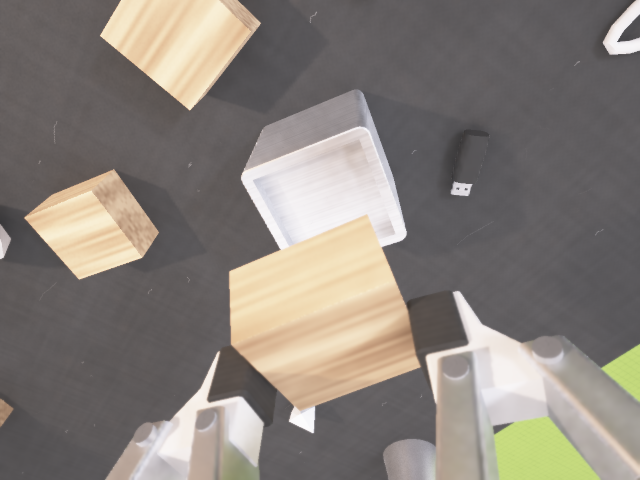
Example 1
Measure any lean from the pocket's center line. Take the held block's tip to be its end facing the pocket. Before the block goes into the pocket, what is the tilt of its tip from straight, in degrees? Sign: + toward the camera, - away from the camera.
+8°

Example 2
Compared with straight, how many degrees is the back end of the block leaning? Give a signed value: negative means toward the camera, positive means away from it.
+8°

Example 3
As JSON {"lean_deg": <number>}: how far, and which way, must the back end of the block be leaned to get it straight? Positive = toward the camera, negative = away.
{"lean_deg": 8}

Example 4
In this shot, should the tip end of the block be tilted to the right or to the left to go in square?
It should be tilted to the right.

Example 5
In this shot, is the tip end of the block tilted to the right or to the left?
It's tilted to the left.

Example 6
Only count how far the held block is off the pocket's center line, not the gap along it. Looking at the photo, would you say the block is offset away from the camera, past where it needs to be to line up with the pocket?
Yes

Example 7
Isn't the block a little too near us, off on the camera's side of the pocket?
No

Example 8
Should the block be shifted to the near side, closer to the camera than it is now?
Yes
